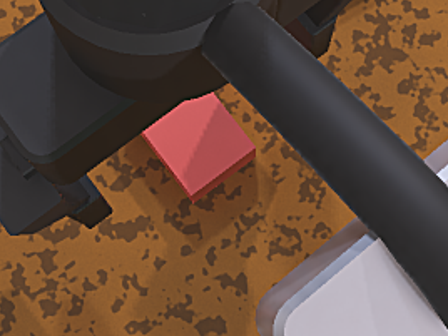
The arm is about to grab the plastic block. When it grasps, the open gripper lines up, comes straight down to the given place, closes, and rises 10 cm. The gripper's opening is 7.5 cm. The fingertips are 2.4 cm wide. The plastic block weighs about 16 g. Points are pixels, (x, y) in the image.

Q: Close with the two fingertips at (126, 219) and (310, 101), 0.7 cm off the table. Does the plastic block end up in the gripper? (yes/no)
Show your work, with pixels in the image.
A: Way in: clear.
The fingers overlap it by 0.9 cm from their tips.
Width at the pads: 2.7 cm
Once gripped, the pads press on it head-on.
Weight: about 16 g
Center of mass: (188, 129), 1.4 cm horizontally from the middle of where it's gripped
The pads can hold that.
Answer: yes
